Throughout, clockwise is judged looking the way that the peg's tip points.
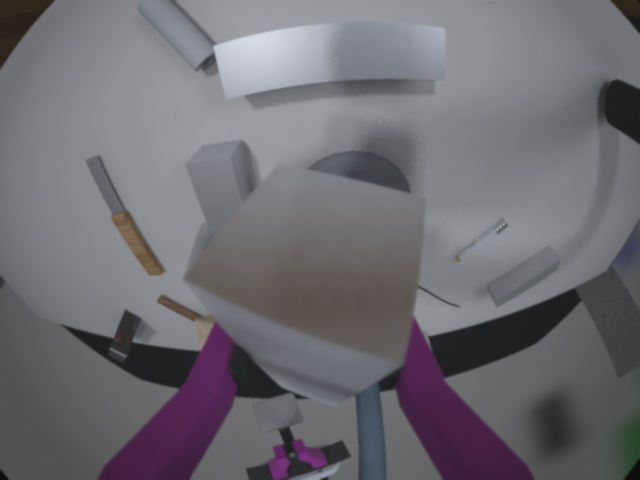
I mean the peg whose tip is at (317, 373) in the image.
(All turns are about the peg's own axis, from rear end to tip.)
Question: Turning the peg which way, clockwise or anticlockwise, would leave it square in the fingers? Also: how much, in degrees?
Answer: Anticlockwise, 21°
